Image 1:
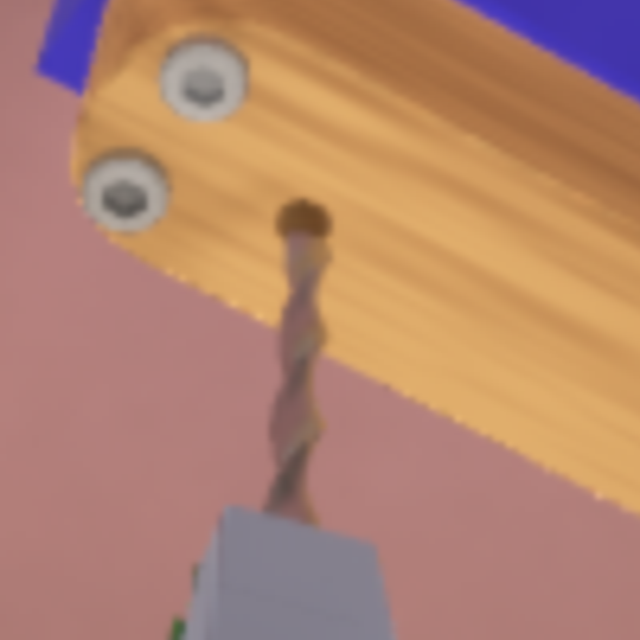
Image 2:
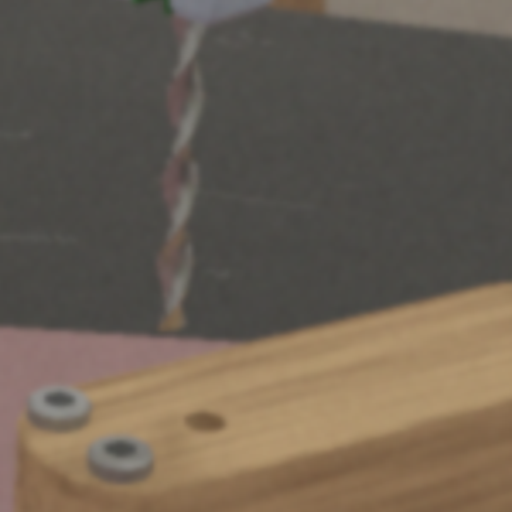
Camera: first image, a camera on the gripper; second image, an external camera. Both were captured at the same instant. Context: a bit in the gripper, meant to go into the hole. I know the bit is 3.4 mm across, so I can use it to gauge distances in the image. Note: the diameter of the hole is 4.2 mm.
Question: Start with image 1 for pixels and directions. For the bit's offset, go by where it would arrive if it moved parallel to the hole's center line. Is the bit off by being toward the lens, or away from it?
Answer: Toward the lens, 5 mm.
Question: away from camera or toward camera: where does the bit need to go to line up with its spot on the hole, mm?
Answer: away from camera, 5 mm
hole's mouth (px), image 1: (303, 224)
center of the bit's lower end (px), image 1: (310, 244)
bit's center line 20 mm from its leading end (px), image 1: (296, 448)
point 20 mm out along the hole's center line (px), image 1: (289, 410)
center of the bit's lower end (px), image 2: (171, 325)
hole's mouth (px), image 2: (205, 421)
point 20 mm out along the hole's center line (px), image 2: (217, 230)
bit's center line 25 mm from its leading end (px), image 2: (185, 83)
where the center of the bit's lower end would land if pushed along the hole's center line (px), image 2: (166, 406)
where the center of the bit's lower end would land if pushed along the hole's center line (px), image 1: (315, 171)
